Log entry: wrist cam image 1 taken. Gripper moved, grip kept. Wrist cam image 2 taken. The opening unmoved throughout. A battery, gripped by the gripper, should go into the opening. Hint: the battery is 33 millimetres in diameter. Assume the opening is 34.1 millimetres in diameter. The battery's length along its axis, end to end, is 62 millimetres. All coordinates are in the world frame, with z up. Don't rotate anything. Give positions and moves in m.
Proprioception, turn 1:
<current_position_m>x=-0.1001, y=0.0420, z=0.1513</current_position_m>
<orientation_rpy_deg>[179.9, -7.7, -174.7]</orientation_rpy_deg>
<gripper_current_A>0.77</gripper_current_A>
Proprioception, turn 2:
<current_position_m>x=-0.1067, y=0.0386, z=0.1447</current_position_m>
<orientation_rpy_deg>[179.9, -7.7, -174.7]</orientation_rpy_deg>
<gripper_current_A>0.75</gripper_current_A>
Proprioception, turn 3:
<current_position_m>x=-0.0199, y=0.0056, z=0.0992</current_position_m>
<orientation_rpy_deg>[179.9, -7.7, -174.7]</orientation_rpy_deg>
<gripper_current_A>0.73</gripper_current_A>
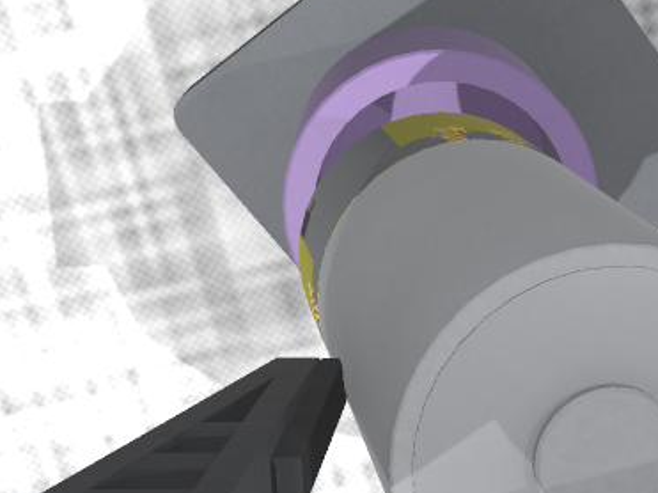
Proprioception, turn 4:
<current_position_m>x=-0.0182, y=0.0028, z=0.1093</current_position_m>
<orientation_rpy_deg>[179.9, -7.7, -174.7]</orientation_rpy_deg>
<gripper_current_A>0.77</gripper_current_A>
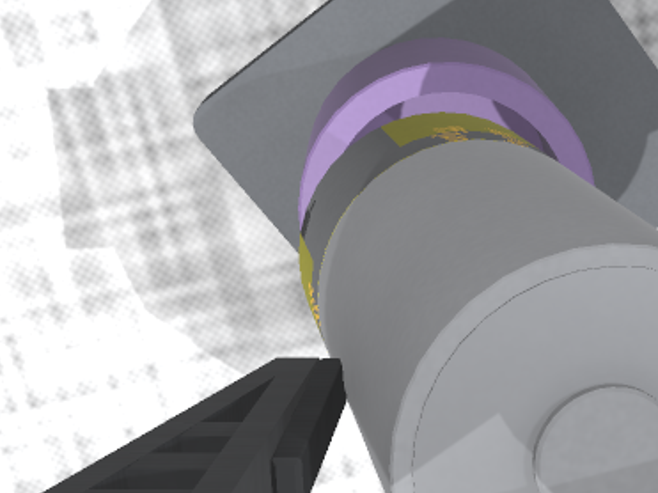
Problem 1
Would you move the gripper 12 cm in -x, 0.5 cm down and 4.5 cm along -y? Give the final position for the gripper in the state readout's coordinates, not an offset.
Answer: x=-0.1382, y=-0.0422, z=0.1043
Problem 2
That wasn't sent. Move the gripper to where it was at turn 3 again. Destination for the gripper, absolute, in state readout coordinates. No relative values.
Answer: x=-0.0199, y=0.0056, z=0.0992
